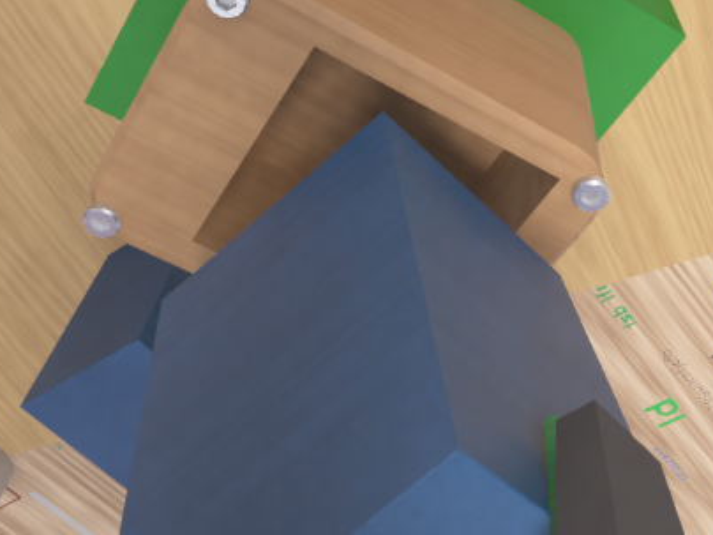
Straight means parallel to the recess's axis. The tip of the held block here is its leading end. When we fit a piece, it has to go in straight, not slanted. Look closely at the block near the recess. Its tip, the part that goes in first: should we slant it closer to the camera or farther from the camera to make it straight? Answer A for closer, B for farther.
A
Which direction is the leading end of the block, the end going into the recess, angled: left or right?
left
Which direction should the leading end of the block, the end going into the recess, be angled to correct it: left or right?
right
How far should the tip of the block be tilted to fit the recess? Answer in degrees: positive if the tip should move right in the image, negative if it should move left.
+12°
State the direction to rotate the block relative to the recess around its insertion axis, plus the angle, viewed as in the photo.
counterclockwise, 19°
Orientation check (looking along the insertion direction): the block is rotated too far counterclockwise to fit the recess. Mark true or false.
False
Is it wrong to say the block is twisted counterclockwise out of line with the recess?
Yes
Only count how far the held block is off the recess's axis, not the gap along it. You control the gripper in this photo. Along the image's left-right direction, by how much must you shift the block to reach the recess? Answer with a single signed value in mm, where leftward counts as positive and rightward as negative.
+3 mm
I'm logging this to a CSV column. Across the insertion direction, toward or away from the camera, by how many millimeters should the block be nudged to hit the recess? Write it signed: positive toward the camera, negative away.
6
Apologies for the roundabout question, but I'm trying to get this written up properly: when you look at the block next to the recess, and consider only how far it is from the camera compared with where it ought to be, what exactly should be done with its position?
Move it closer to the camera
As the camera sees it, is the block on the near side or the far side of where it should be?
the far side
